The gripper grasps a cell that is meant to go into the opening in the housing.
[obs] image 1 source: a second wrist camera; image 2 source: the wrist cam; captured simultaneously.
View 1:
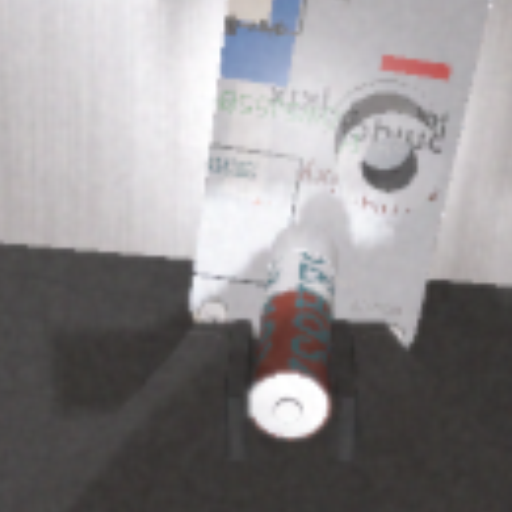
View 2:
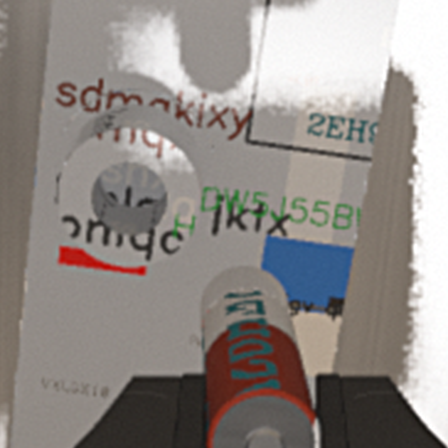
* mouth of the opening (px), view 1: [389, 165]
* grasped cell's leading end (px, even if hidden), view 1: [303, 250]
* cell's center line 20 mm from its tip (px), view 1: [298, 312]
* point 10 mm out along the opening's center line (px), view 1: [392, 181]
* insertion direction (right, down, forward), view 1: [0.01, -0.45, 0.89]
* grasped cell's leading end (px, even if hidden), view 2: [244, 307]
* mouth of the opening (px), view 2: [129, 199]
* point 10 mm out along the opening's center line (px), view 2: [124, 219]
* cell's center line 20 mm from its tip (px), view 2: [252, 360]
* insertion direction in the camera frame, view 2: [-0.01, -0.40, 0.91]
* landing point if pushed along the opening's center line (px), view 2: [242, 200]
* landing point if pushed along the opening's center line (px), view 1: [305, 163]
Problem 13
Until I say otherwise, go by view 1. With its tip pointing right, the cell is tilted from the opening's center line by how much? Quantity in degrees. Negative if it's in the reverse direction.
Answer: 3
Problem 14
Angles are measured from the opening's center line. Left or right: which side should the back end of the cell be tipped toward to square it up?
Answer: Right
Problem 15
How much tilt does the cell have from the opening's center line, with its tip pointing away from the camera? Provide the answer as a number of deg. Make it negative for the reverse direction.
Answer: -4
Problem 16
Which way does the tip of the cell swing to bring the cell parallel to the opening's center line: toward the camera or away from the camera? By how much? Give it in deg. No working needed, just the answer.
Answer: 4° away
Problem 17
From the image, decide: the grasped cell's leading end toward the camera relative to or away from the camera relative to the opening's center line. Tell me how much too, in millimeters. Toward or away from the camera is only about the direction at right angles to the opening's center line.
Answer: 2.2 mm toward
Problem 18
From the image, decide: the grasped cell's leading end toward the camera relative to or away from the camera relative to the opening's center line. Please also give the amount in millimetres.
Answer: 2.2 mm toward
